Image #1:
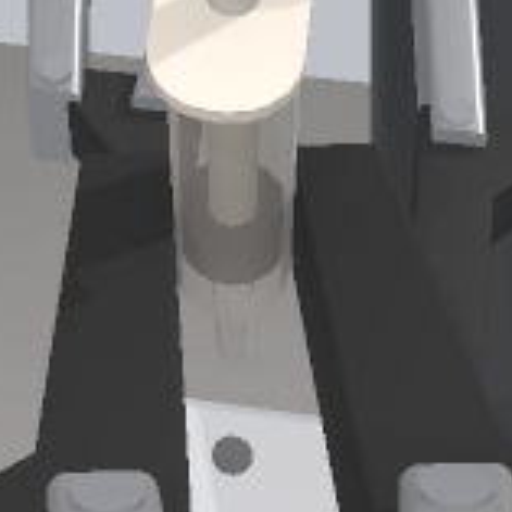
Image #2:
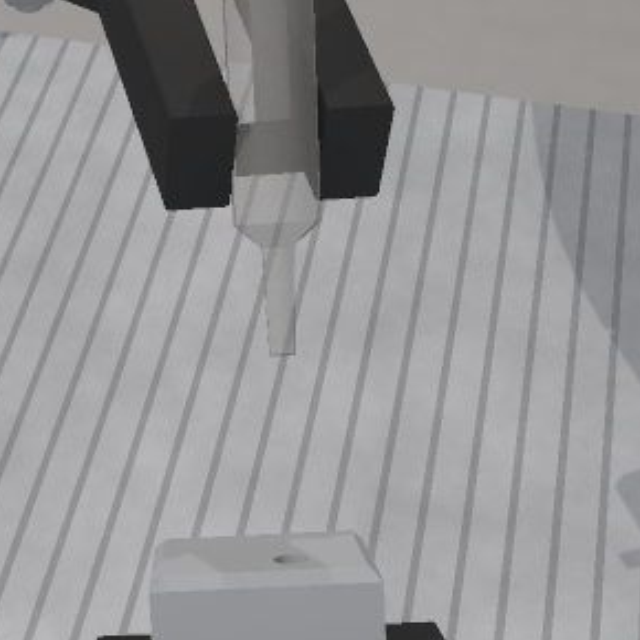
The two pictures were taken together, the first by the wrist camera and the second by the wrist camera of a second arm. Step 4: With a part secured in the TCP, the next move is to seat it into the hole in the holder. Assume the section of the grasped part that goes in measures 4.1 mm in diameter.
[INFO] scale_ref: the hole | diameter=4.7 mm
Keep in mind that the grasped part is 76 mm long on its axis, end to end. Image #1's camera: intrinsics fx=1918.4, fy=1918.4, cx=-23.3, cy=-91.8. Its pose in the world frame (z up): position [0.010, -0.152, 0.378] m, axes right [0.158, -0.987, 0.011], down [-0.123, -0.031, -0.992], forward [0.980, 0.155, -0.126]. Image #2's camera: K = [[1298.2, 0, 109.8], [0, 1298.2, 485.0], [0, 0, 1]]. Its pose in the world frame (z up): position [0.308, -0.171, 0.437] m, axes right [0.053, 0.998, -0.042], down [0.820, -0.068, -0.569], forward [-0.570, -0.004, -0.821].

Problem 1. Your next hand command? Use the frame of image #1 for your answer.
It's lined up and straight, so push it straight in.
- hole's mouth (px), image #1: [232, 455]
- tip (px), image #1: [232, 347]
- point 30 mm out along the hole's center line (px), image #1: [232, 333]
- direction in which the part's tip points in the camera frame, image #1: [0.10, 0.63, 0.77]
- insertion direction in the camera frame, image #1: [0.10, 0.63, 0.77]
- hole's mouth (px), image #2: [291, 559]
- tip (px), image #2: [282, 355]
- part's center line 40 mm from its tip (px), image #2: [268, 26]
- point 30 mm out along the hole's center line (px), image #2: [281, 330]
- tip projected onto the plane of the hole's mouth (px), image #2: [291, 559]
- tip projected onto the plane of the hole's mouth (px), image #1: [232, 455]
